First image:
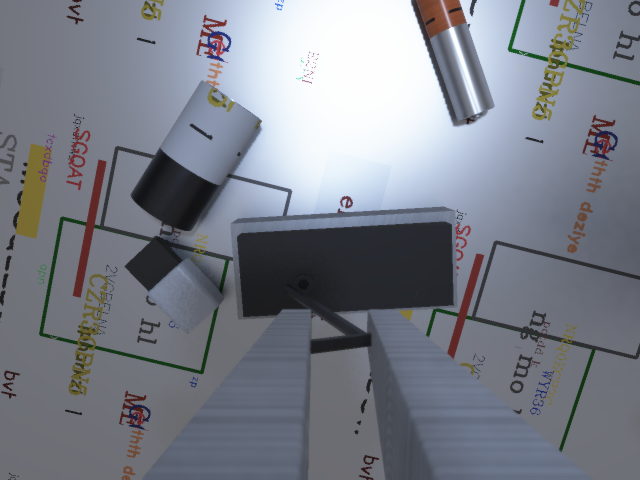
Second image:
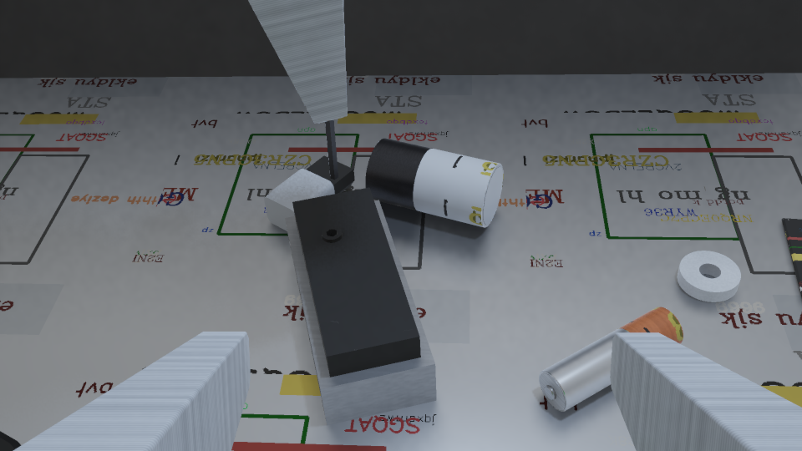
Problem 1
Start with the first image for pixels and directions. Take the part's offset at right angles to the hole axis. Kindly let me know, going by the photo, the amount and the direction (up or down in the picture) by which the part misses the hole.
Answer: Up, 3.5 mm
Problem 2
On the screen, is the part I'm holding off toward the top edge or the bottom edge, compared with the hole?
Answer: top
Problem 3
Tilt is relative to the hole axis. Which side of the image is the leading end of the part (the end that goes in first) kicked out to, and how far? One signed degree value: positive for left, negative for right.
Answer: 22°
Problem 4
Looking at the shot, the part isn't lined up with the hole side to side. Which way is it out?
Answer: Left
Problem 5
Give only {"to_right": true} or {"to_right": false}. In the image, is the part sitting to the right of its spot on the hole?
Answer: {"to_right": false}
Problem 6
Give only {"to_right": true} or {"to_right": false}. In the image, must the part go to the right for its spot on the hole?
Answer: {"to_right": true}
